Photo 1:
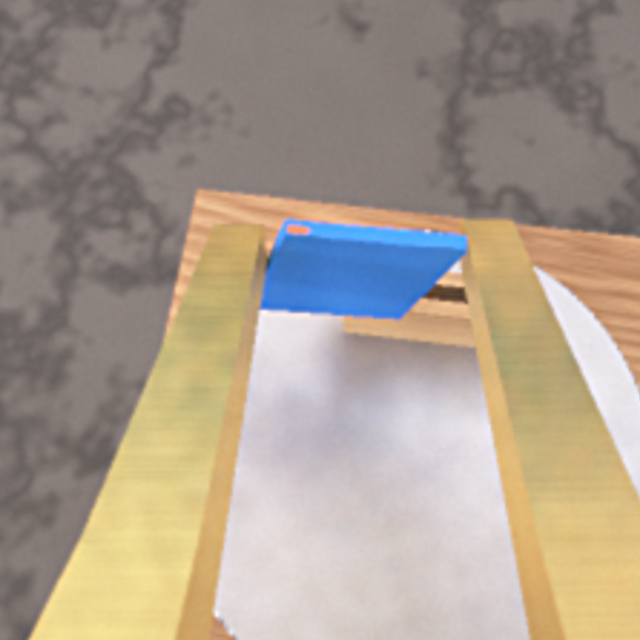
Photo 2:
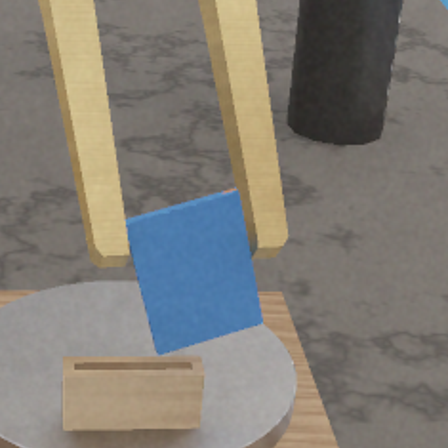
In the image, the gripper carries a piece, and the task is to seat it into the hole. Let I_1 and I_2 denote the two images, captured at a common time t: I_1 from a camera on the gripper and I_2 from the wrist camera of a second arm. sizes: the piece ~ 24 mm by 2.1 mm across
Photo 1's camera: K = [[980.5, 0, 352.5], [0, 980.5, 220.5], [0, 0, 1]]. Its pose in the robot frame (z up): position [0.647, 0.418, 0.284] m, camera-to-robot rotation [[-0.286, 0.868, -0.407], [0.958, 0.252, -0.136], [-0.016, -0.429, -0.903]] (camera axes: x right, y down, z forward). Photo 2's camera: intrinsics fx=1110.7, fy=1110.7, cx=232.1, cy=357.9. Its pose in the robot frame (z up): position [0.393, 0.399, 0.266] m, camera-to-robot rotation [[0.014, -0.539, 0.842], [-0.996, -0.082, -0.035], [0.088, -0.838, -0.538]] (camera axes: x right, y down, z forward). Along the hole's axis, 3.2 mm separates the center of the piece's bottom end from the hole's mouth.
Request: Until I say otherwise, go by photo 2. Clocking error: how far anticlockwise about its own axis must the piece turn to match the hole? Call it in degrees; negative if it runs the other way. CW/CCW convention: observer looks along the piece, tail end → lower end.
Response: -8
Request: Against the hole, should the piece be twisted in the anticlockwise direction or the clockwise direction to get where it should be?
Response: clockwise
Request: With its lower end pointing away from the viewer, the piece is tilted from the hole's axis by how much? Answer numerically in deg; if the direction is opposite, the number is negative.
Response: 1
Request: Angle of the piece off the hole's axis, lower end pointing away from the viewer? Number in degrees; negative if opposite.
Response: 1
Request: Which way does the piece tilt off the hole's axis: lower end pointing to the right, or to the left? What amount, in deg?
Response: right, 15 degrees
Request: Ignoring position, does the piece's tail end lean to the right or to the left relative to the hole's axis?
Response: left
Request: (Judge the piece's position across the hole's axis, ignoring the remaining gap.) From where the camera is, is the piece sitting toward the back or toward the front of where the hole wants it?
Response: back
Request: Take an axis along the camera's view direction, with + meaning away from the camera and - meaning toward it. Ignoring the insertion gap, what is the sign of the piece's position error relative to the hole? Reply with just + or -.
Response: +
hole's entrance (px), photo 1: [435, 292]
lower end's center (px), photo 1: [325, 308]
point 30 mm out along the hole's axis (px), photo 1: [448, 209]
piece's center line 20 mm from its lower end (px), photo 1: [356, 266]
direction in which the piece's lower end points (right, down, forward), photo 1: [-0.24, 0.37, 0.90]
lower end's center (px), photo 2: [210, 337]
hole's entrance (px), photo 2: [133, 365]
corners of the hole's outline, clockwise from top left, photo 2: [74, 362], [190, 362], [192, 369], [74, 369]
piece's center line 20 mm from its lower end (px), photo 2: [192, 257]
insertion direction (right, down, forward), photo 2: [-0.09, 0.84, 0.54]
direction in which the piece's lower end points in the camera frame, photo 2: [0.17, 0.82, 0.55]
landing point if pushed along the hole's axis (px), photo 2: [208, 350]
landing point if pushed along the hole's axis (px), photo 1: [326, 315]
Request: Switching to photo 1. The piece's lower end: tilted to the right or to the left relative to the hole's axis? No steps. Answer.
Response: left
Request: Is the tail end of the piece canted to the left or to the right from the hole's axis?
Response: right
